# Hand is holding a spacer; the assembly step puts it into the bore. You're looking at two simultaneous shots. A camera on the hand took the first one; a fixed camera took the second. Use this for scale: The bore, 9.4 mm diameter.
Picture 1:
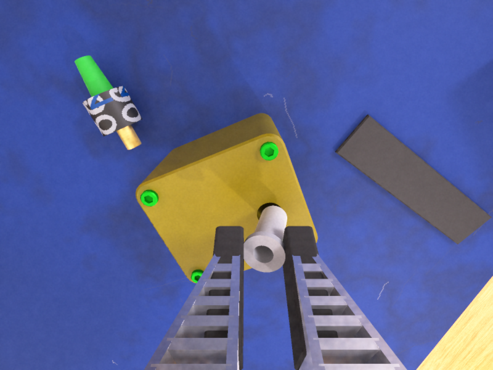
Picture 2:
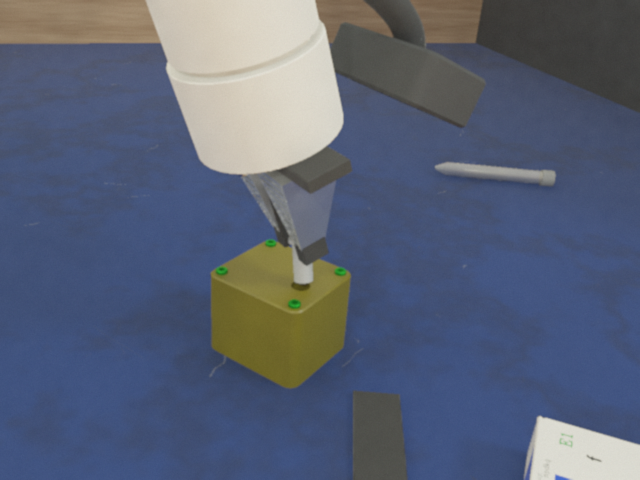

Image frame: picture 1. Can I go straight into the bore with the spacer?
Not yet. Swing the spacer's back end 13° right and 4° away from the camera, pivoting on its tip. Shift the spacer 1.3 mm left. Then guide it straight in.

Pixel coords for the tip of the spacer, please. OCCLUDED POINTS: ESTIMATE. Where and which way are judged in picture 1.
[274, 217]

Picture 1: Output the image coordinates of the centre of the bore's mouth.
[269, 214]

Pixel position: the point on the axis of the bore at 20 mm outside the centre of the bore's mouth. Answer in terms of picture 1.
[275, 248]

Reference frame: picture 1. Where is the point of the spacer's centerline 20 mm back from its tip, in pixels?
[263, 252]

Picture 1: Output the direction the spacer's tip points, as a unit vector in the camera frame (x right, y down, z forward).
[0.24, -0.37, 0.90]

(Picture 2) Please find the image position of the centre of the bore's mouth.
[300, 285]

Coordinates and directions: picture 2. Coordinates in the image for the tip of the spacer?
[303, 280]

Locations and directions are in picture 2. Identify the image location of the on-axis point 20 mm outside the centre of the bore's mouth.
[303, 248]

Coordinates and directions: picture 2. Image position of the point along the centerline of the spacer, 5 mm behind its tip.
[303, 270]

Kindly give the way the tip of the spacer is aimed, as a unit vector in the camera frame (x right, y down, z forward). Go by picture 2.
[0.05, 0.96, 0.27]

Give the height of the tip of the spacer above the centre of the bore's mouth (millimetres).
3.4 mm

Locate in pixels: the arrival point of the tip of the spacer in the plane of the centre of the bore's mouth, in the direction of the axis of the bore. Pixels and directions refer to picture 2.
[303, 286]

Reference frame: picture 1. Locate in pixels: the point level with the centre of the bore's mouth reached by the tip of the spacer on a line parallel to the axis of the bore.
[273, 212]
